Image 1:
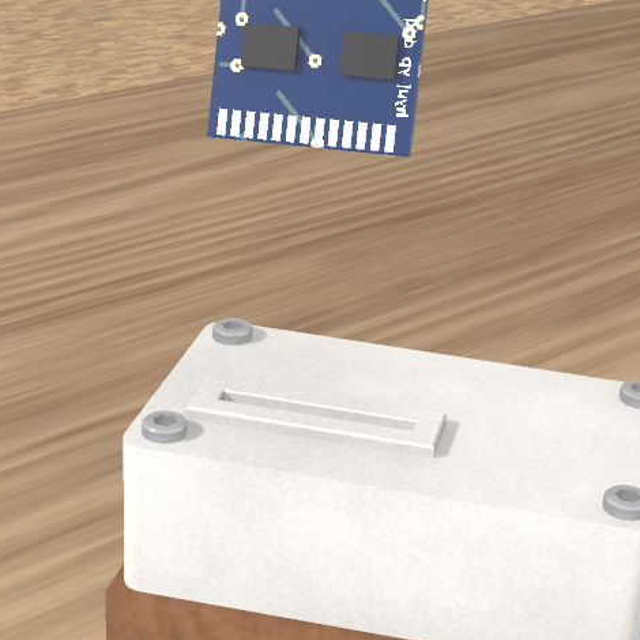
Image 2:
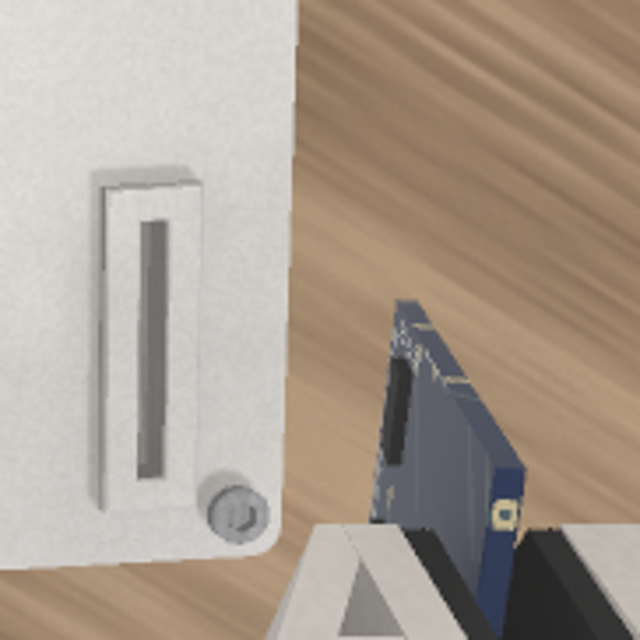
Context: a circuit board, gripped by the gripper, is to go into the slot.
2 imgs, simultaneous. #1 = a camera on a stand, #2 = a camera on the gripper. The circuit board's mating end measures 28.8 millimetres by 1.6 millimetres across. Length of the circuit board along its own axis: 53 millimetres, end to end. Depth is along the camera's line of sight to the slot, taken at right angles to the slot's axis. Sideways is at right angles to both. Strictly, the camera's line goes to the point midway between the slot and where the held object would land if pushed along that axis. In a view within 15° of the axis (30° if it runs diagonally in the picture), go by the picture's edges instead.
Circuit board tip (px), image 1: (307, 147)
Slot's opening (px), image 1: (317, 409)
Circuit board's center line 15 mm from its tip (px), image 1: (319, 37)
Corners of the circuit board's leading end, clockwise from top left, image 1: (206, 136), (408, 156), (410, 157), (210, 137)
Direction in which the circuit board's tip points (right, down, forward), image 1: [-0.11, 0.99, 0.08]
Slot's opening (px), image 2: (153, 351)
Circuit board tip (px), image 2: (386, 458)
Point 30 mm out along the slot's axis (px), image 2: (267, 405)
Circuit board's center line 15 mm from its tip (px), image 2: (405, 509)
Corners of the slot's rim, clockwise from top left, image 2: (141, 221), (168, 219), (164, 477), (138, 478)
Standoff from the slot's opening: 43 mm
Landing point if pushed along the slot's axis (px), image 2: (194, 369)
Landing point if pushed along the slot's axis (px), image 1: (294, 422)
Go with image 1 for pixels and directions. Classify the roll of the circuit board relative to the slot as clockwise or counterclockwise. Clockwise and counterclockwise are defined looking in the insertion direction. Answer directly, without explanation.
Clockwise
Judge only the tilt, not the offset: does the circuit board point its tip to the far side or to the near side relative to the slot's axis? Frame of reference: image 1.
Near side
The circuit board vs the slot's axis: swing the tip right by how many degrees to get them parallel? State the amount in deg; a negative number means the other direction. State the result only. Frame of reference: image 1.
3
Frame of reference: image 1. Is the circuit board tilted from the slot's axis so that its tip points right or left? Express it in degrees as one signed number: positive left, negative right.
3
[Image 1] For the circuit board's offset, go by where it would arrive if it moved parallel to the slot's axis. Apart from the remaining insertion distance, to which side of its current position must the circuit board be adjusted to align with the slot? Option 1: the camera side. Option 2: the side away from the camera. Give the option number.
2
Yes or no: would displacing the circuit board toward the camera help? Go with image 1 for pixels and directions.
No
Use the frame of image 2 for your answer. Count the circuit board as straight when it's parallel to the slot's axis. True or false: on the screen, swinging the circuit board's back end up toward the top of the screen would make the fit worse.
False
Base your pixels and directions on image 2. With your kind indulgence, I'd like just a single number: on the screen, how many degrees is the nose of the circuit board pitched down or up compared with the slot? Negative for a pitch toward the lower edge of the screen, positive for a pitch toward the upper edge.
+12°
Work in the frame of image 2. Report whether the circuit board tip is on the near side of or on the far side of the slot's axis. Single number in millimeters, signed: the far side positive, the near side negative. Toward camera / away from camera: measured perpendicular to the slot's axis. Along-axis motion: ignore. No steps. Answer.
5
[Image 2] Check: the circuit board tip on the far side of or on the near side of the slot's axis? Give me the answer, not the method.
Far side
